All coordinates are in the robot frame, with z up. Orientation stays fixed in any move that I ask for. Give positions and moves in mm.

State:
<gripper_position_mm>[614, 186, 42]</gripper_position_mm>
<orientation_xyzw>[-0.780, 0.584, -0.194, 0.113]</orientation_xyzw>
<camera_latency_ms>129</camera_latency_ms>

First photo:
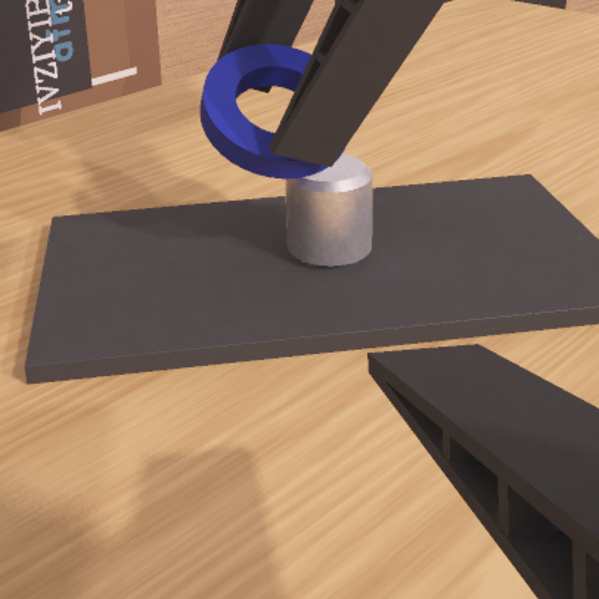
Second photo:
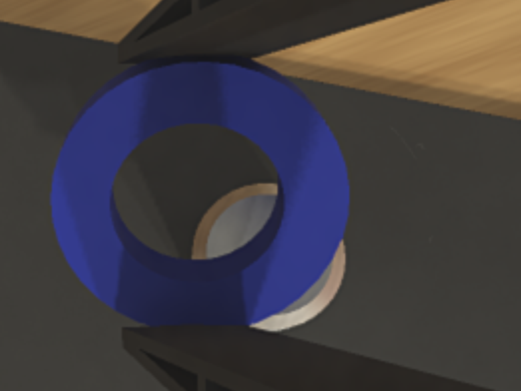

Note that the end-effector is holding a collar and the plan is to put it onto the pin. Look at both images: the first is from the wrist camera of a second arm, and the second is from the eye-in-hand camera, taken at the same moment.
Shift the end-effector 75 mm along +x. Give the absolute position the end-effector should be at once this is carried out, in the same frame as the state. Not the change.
[689, 186, 42]
